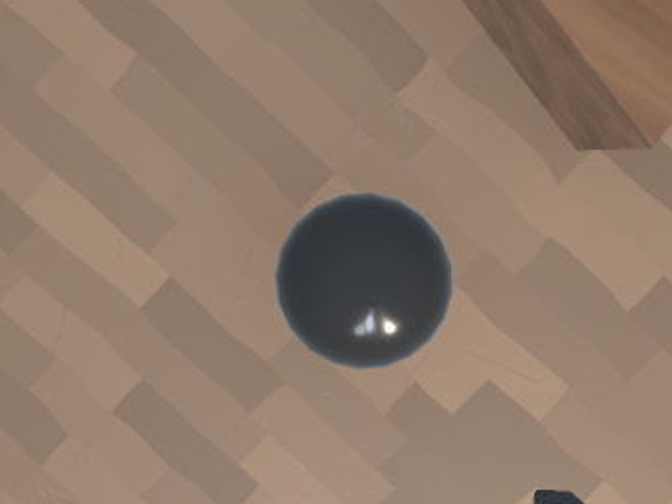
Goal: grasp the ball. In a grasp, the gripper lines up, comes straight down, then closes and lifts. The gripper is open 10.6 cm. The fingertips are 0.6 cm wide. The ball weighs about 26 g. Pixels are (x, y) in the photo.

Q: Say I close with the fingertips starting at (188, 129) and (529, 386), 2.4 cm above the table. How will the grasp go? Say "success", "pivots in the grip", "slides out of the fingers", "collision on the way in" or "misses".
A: success
